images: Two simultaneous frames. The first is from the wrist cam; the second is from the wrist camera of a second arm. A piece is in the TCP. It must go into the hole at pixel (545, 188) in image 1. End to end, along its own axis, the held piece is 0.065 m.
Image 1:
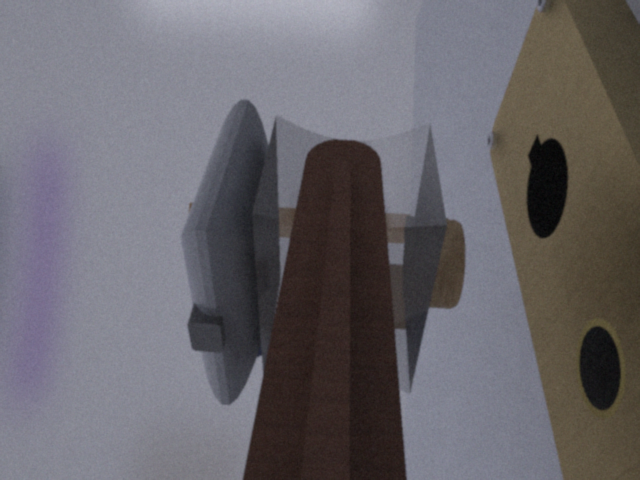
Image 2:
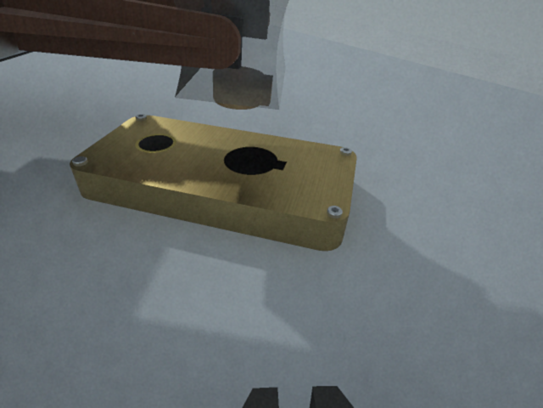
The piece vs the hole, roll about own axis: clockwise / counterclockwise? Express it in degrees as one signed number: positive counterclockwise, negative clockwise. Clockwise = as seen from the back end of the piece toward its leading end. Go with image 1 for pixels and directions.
10.5
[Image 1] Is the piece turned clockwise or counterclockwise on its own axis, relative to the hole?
Counterclockwise
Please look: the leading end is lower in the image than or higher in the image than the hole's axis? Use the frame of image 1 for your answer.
Lower
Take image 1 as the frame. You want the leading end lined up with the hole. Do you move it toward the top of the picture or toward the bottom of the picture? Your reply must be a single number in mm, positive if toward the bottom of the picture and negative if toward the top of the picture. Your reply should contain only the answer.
-20
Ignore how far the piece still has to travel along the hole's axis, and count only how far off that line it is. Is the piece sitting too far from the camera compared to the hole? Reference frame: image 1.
Yes
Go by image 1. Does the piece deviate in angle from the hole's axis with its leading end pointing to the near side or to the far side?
Near side
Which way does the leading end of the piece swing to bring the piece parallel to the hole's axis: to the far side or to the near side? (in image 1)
Far side
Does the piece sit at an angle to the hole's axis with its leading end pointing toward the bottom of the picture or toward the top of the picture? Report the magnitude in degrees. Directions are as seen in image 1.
Down, 0.3°
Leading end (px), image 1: (455, 264)
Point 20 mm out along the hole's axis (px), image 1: (463, 184)
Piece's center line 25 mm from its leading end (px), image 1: (356, 258)
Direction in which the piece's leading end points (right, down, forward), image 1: [1.00, 0.06, -0.03]
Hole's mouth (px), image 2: (251, 159)
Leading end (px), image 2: (237, 100)
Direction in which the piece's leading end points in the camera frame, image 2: [-0.09, 0.79, 0.60]
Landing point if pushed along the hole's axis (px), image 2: (238, 139)
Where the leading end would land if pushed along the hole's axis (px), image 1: (532, 268)
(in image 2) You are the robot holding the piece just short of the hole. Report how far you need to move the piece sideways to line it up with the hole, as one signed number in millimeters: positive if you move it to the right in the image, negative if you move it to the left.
+6 mm
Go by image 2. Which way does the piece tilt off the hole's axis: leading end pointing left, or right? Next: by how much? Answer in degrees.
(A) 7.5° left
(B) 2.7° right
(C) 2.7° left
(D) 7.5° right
C
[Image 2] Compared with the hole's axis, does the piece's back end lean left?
No
